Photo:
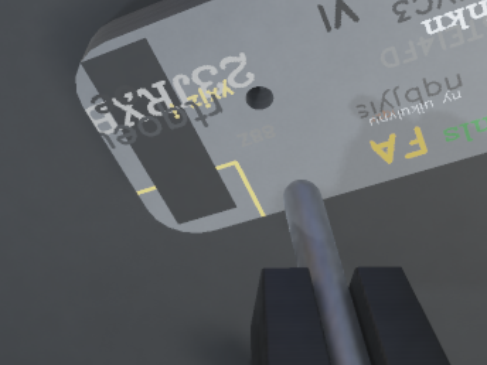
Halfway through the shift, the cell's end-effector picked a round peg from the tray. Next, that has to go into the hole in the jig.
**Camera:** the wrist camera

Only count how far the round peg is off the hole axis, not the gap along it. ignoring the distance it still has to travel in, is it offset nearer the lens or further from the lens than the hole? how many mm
nearer the lens, 6.7 mm
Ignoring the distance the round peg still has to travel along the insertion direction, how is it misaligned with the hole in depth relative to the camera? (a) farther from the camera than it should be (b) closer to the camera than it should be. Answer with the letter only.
b
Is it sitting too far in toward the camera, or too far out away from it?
Too far in toward the camera
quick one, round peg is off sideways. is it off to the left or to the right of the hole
to the right
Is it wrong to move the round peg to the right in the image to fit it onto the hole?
Yes
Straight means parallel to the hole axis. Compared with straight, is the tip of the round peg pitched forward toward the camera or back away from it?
The tip is pitched forward toward the camera.
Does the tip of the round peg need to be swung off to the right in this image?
Yes.
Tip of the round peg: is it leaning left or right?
Left.
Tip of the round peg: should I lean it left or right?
Right.
